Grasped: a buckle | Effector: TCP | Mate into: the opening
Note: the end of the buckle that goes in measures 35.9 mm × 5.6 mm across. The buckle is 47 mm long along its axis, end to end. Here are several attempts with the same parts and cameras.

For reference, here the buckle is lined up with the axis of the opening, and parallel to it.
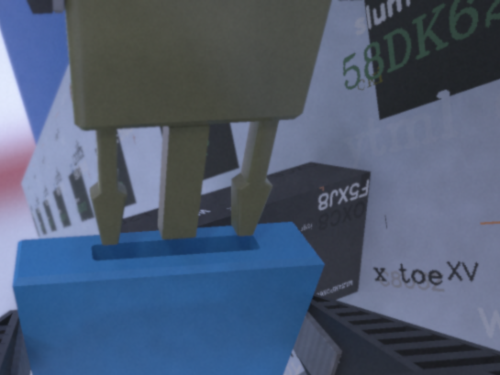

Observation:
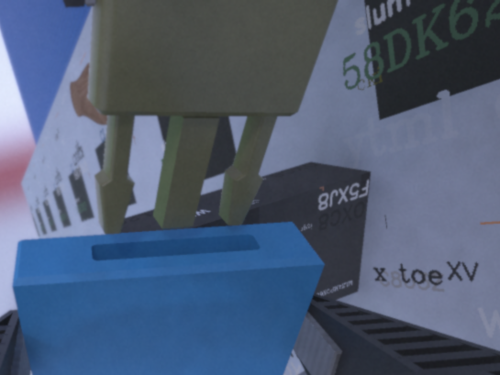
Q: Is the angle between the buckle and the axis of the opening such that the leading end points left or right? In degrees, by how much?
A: 7° left
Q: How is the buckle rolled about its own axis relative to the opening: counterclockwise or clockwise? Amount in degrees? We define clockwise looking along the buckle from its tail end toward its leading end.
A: 11° counterclockwise
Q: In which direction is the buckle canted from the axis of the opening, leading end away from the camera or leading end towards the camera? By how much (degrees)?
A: 1° towards
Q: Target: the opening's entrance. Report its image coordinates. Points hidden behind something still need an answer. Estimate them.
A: [175, 247]
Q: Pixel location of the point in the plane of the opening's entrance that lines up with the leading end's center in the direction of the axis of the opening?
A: [171, 238]

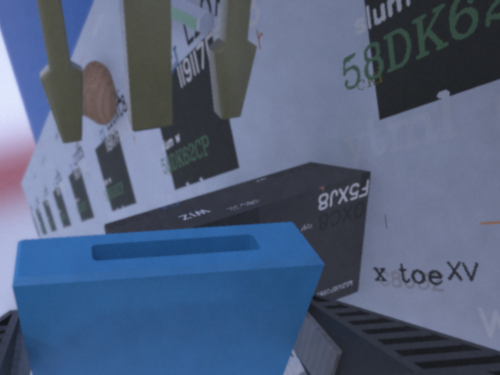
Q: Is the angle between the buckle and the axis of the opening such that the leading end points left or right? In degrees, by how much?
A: 5° right
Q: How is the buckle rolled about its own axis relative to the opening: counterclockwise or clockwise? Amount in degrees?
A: 2° counterclockwise
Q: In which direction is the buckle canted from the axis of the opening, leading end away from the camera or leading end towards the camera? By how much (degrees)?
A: 1° away
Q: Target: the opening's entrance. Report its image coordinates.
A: [175, 247]
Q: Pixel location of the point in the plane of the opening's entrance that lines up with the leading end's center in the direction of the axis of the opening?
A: [145, 244]

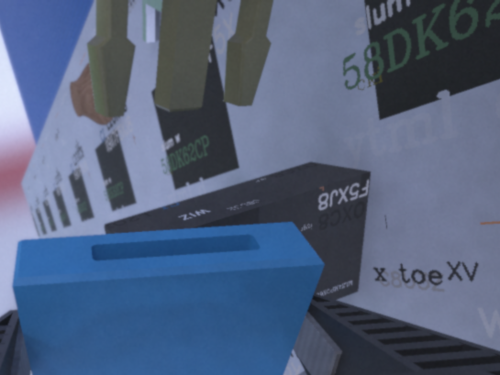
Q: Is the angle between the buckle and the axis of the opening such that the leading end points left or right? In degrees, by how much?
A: 2° left
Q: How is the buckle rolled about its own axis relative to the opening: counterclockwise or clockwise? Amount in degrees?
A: 20° counterclockwise
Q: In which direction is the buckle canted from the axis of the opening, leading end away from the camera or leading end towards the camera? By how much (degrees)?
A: 6° towards
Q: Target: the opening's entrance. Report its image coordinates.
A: [175, 247]
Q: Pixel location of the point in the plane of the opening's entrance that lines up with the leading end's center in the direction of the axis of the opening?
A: [168, 228]

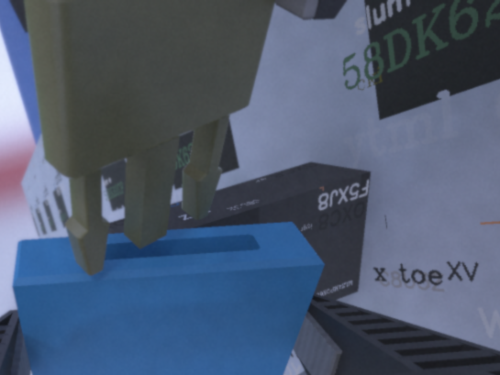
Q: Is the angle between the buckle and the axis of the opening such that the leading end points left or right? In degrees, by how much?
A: 3° left
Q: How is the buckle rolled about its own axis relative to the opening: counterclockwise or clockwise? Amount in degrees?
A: 31° counterclockwise
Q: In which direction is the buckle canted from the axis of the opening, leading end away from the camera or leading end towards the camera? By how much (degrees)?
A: 10° away
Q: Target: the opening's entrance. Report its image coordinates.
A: [175, 247]
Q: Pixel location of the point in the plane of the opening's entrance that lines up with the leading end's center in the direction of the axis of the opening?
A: [144, 249]

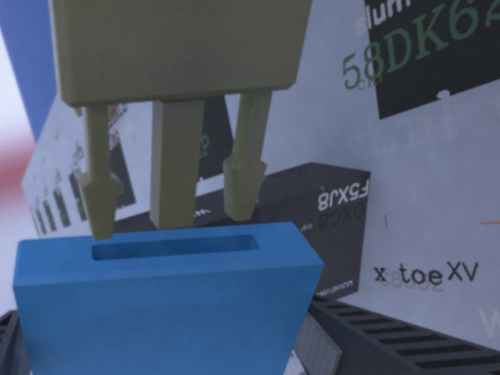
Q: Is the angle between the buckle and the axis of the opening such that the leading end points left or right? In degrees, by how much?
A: 1° right
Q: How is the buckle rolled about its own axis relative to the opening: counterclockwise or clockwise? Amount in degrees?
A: 9° counterclockwise
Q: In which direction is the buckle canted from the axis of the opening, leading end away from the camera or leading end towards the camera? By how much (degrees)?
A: 5° towards
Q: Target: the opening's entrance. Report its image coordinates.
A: [175, 247]
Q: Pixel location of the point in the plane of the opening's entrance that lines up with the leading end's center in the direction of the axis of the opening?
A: [168, 257]

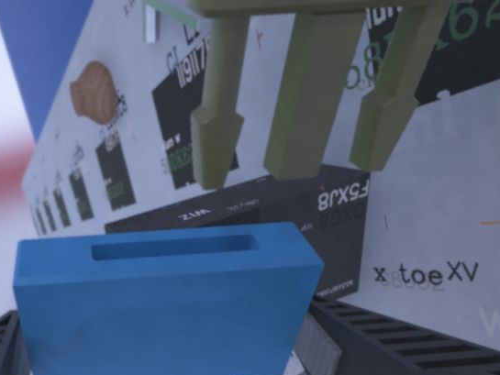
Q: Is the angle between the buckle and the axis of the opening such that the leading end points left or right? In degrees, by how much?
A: 0°
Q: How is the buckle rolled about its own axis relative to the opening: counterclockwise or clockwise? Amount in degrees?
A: 6° counterclockwise
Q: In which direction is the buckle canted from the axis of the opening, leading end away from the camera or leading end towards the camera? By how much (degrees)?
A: 0°
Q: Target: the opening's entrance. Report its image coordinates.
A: [175, 247]
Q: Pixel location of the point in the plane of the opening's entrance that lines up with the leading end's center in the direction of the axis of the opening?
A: [263, 271]

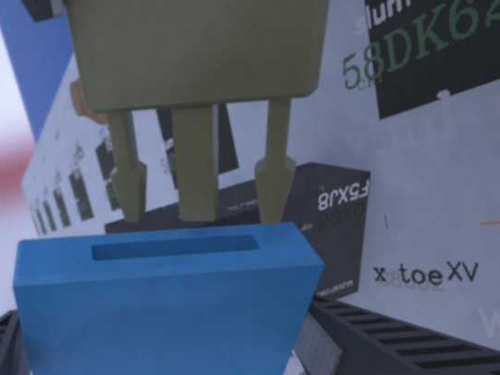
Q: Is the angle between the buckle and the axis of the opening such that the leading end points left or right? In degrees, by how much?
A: 9° right
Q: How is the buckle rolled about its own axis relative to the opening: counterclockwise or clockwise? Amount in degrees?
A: 23° clockwise
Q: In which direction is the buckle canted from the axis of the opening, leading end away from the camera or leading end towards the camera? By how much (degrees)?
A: 2° away
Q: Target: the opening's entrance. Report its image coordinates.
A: [175, 247]
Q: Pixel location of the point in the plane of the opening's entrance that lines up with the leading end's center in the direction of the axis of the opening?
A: [196, 241]
